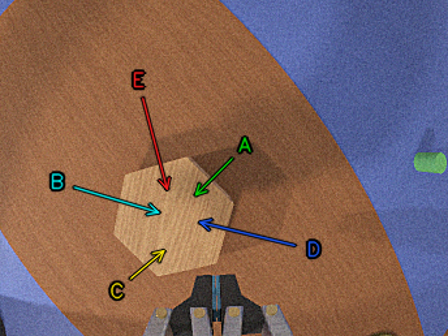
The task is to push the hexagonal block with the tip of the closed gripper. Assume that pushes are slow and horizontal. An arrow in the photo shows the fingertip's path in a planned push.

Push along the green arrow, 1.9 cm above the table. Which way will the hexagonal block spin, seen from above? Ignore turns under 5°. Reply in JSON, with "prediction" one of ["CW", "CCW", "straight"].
{"prediction": "straight"}
